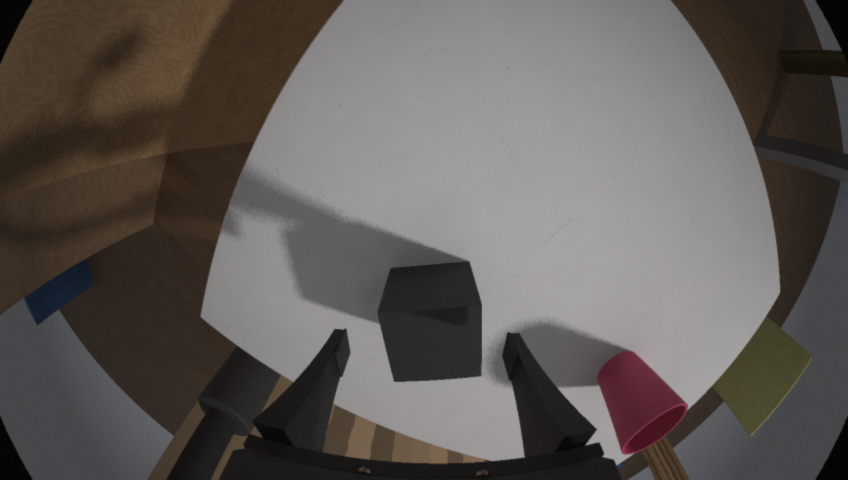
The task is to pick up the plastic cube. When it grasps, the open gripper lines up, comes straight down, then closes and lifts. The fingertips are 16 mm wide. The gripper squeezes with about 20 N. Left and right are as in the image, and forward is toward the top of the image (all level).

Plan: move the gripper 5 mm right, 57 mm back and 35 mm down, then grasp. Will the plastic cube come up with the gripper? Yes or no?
No

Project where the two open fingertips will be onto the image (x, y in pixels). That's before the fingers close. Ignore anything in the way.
(378, 370) and (489, 371)

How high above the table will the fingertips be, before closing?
38 mm
